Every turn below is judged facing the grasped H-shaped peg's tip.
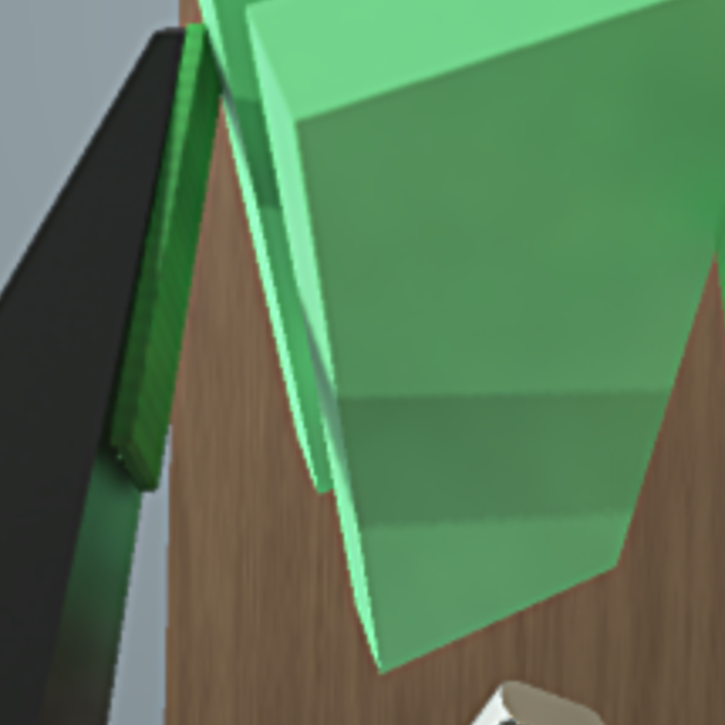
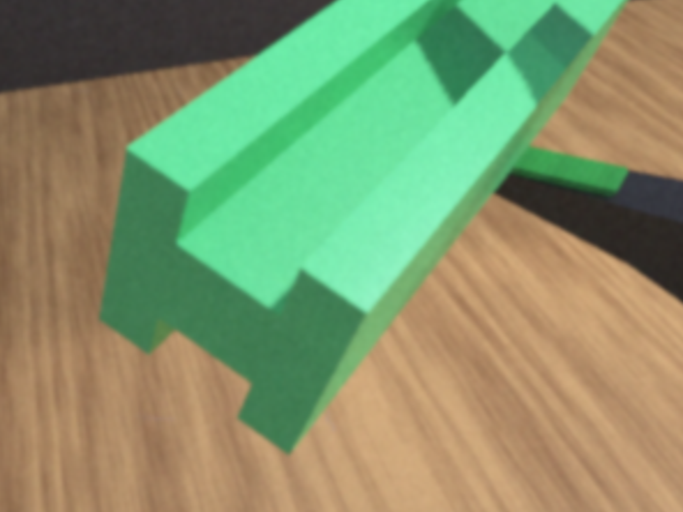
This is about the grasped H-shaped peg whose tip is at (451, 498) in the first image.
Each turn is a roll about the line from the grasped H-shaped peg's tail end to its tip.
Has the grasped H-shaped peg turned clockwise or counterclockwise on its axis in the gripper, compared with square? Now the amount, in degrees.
23° clockwise
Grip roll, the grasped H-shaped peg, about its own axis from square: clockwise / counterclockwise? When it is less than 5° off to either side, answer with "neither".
Clockwise
